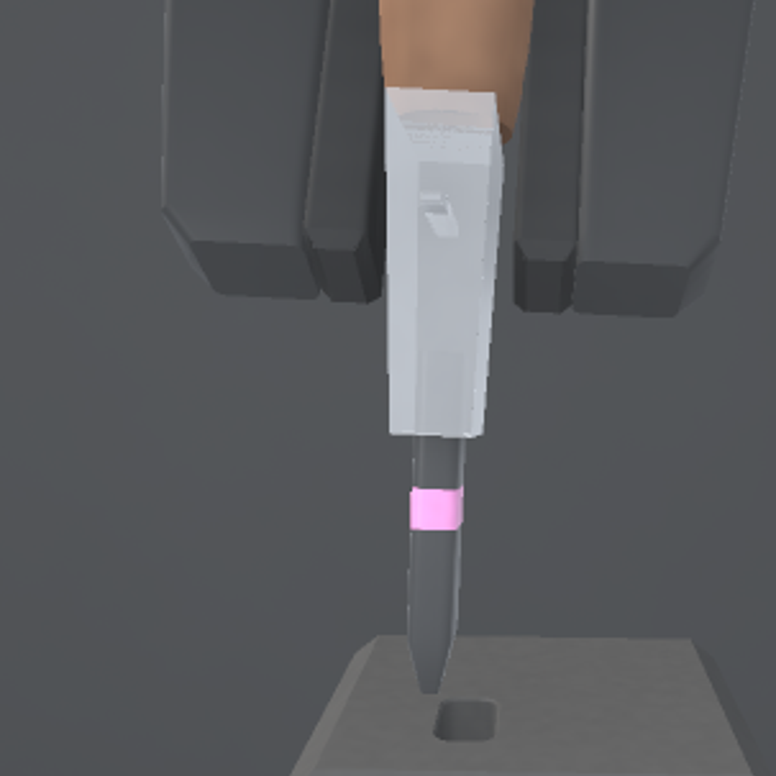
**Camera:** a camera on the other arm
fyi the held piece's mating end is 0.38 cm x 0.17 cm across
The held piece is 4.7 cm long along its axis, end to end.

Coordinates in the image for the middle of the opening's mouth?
(467, 718)

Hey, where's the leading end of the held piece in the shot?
(430, 688)

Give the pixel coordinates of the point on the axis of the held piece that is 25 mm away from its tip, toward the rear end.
(456, 19)

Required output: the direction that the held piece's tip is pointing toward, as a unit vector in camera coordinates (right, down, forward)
[-0.05, 0.99, 0.13]

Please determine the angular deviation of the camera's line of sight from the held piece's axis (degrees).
75°

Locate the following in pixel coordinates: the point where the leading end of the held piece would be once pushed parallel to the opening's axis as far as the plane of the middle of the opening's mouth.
(431, 714)

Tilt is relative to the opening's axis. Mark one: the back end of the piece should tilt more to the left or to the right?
left

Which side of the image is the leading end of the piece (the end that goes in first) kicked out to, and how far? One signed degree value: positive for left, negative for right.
2°

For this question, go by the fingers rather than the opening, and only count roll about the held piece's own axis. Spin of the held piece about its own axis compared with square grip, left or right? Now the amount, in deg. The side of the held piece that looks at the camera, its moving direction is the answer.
0°

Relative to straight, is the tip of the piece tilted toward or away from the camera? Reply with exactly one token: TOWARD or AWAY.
TOWARD

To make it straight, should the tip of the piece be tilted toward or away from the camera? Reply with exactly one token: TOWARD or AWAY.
AWAY

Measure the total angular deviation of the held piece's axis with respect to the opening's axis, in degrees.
6°
